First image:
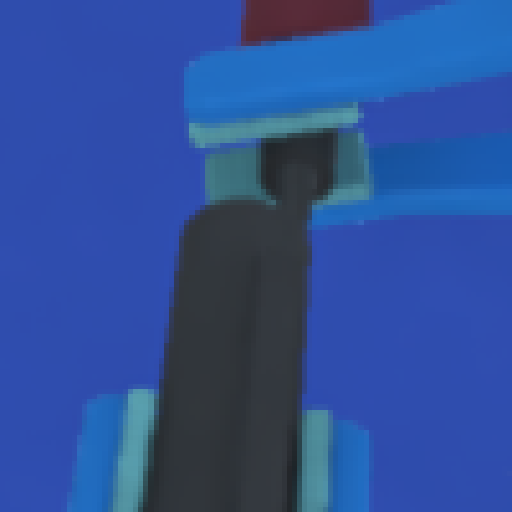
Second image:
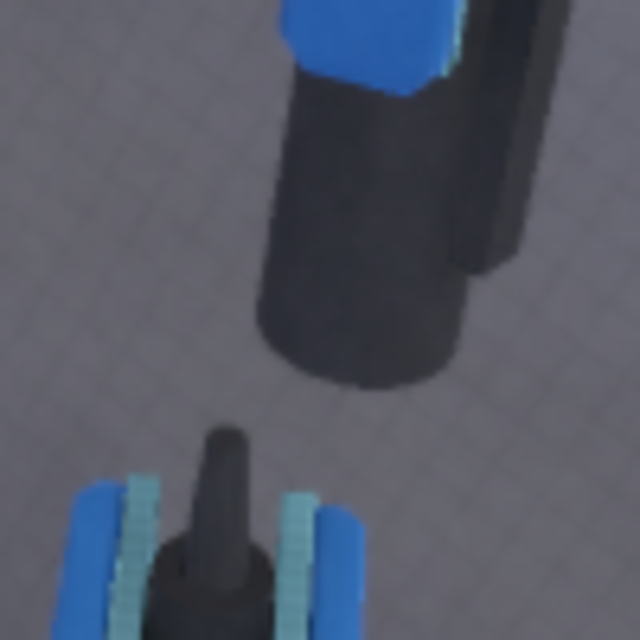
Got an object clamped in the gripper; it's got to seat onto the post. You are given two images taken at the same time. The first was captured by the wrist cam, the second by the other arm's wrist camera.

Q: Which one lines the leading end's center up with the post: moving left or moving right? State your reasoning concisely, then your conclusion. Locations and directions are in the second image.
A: Leading end at (355, 330), post at (227, 438)
Gap along the axis ≈ 6.2 mm
Pushed straight on, it lands at (344, 419)
Its miss has a component of 114.4 px right
Scale that way ≈ 17.84 px/mm
Offset = 114.4 / 17.84 = 6.4 mm
Answer: Left
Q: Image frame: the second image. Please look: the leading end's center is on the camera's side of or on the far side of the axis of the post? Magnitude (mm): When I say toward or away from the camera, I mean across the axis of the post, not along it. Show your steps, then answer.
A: The second image: leading end at (355, 330), post at (227, 438)
The first image: leading end at (245, 246), post at (292, 248)
Let g be the gap along the axis, d the offset away from the second image's camera, and s the offset to the right in the second image
s ≈ 6.4 mm
In the second image it looks 6.6 mm out along the axis: 0.79 g + 0.61 d - 0.02 s = 6.6
In the first image it looks -4.0 mm across the axis (right is positive): -0.99 d - 0.16 s = -4.0
Solving: g = 6.2 mm, d = 3.0 mm
Answer: Far side, 3.0 mm
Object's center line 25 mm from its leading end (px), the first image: (223, 466)
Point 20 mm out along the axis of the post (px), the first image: (282, 419)
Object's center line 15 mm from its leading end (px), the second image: (398, 99)
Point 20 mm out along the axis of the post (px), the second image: (258, 131)
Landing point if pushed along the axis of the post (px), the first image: (249, 197)
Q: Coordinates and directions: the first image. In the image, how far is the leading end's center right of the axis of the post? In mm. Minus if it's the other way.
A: -4.1
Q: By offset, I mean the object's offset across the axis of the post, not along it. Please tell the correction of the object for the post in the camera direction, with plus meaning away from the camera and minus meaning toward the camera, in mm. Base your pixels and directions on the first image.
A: +5.8 mm
